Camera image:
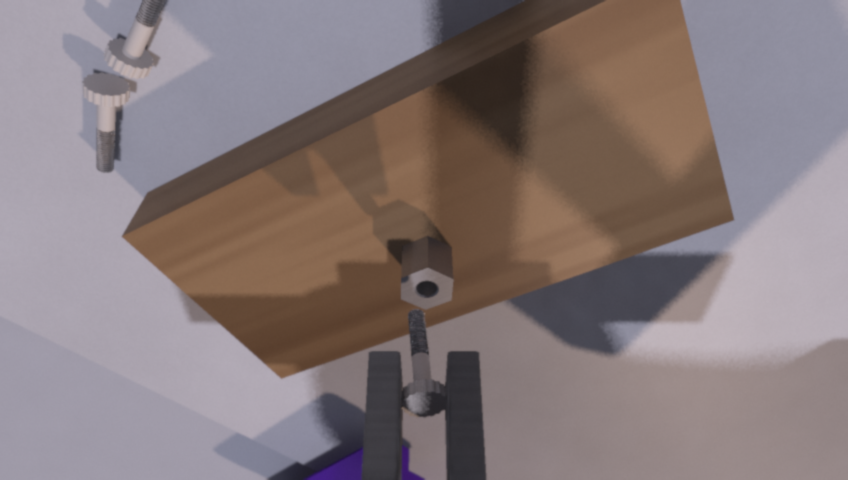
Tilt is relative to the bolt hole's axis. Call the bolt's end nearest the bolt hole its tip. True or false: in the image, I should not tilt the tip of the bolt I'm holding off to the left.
True

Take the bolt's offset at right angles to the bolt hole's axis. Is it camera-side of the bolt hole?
No.

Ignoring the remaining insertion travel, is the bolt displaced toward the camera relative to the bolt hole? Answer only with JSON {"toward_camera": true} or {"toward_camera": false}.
{"toward_camera": false}

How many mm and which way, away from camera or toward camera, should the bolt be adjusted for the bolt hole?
1.5 mm toward the camera.

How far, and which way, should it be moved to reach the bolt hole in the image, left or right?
1.9 mm right

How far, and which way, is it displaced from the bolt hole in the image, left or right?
1.9 mm left
